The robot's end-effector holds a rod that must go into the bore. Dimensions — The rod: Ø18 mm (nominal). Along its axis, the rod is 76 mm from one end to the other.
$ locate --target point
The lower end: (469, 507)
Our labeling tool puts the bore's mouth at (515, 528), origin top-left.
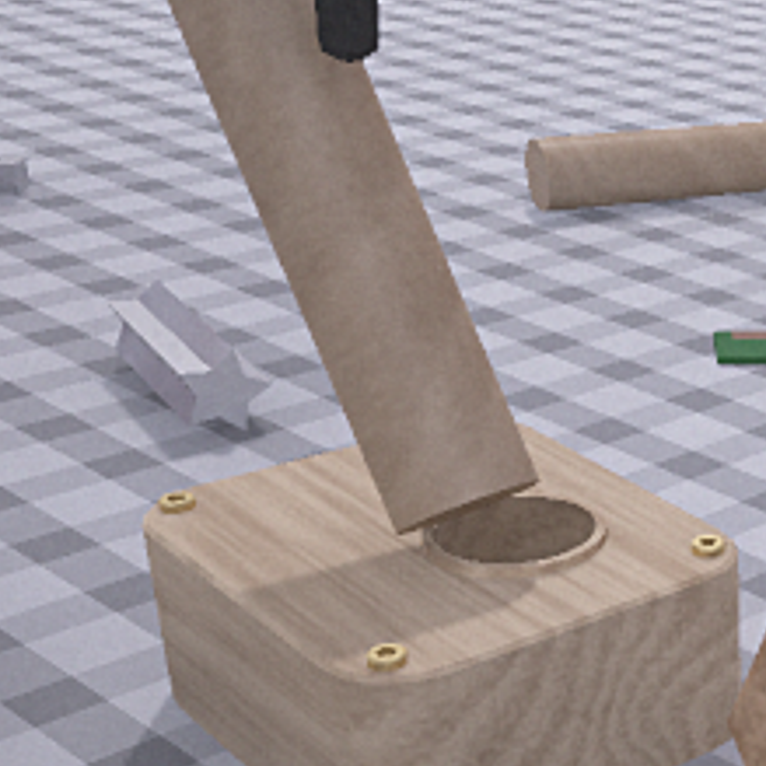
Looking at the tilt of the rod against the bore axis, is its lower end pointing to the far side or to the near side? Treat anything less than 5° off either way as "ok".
Near side
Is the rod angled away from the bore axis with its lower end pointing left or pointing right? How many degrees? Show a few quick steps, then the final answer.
Lower end at (469, 507)
50 mm back along its center line: (306, 126)
If it were straight, that would be at (432, 101)
The difference has a component of 137.1 px left
At about 9.27 px/mm, that's 137.1 / 9.27 = 14.8 mm
Its back end leans asin(14.8 / 50) = 17° that way, so its lower end points right
Final answer: Right, 17°
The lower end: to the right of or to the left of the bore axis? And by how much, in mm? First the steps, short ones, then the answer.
Lower end at (469, 507), bore at (515, 528)
Gap along the axis ≈ 5.1 mm
Pushed straight in, it lands at (472, 544)
Its miss has a component of 43.8 px left
Scale that way ≈ 8.41 px/mm
Offset = 43.8 / 8.41 = 5.2 mm
Final answer: Left, 5.2 mm
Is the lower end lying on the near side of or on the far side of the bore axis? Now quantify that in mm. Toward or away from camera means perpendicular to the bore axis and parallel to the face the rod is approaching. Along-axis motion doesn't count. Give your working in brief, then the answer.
Lower end at (469, 507), bore at (515, 528)
Gap along the axis ≈ 5.1 mm
Pushed straight in, it lands at (472, 544)
Its miss has a component of 12.4 px to the near side
Scale that way ≈ 3.43 px/mm
Offset = 12.4 / 3.43 = 3.6 mm
Final answer: Near side, 3.6 mm
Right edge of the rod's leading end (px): (540, 481)
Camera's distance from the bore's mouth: 24.1 cm
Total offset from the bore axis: 6.3 mm
